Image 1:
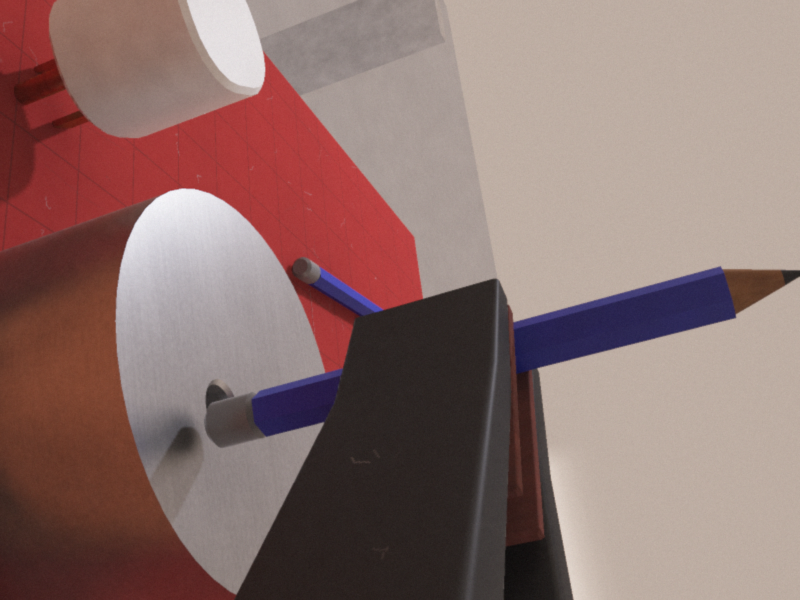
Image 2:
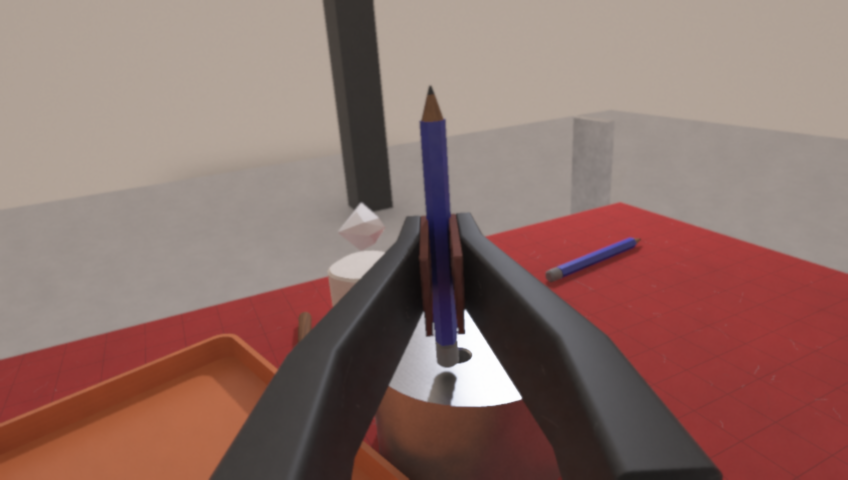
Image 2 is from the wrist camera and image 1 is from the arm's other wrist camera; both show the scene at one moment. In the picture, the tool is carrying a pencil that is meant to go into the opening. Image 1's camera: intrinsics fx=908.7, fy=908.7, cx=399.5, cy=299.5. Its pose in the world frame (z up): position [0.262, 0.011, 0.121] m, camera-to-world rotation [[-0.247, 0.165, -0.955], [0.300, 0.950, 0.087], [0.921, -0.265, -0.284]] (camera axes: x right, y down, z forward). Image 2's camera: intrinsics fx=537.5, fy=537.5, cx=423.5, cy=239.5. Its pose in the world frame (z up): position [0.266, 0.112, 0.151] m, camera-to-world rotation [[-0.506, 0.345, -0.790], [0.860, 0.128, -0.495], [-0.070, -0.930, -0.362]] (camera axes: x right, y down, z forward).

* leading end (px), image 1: (213, 426)
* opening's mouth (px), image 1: (222, 409)
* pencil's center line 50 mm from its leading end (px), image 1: (505, 350)
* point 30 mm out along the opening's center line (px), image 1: (381, 367)
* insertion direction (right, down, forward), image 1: [-0.92, 0.27, 0.28]
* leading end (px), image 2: (447, 363)
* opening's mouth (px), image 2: (457, 355)
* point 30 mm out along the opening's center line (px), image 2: (453, 279)
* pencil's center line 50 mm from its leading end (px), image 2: (439, 225)
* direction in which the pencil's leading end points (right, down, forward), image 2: [0.07, 0.93, 0.36]
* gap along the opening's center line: 2.4 mm
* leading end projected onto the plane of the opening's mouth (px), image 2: (448, 369)
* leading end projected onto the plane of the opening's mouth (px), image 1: (201, 429)

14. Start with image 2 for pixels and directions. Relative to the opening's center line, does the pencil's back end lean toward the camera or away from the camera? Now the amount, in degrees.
0°

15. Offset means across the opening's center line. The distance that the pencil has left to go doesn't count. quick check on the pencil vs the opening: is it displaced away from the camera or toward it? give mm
toward the camera, 8.1 mm

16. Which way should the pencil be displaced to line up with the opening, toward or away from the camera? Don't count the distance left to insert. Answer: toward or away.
away

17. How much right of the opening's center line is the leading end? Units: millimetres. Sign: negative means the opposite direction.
-3.6

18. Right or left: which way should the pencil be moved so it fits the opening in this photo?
right
